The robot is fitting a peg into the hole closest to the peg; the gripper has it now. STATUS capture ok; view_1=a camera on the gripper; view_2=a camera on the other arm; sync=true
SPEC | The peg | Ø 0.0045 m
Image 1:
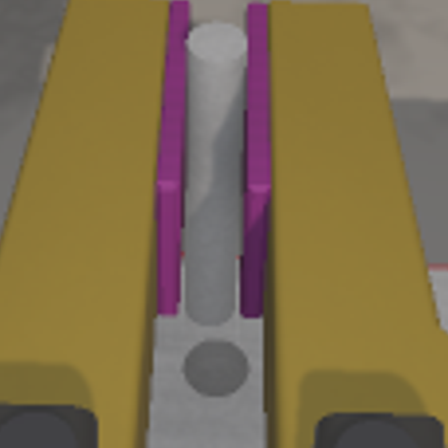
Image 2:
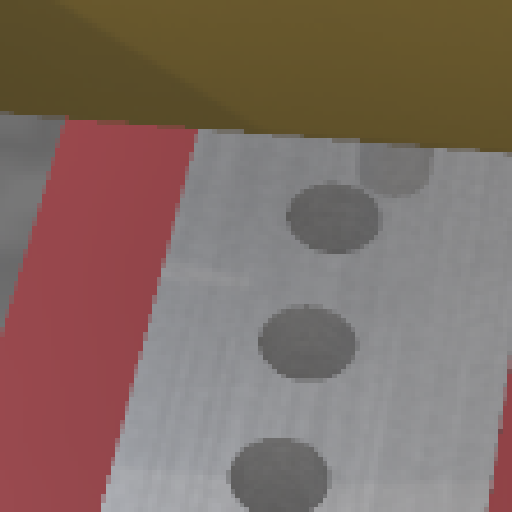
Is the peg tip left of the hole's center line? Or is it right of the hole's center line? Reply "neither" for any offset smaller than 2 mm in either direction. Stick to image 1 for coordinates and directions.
neither
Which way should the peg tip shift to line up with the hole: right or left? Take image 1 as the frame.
Right
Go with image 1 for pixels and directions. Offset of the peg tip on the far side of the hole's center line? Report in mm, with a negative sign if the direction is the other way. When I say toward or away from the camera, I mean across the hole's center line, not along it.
3.3
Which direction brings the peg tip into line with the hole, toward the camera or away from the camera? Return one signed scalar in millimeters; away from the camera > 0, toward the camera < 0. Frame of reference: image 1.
-3.3
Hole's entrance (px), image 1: (216, 367)
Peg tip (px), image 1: (210, 305)
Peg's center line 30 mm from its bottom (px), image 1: (217, 49)
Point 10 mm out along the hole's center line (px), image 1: (218, 294)
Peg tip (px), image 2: (393, 169)
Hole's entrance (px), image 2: (334, 217)
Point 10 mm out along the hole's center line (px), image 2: (342, 105)
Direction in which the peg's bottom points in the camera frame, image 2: [-0.06, 0.67, 0.74]
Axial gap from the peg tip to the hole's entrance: 4.3 mm
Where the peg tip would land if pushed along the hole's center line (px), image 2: (389, 216)
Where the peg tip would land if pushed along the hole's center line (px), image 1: (209, 335)
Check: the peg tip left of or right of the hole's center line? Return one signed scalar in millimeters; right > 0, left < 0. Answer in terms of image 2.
3.4
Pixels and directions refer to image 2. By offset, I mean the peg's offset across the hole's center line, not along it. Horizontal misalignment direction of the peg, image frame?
right
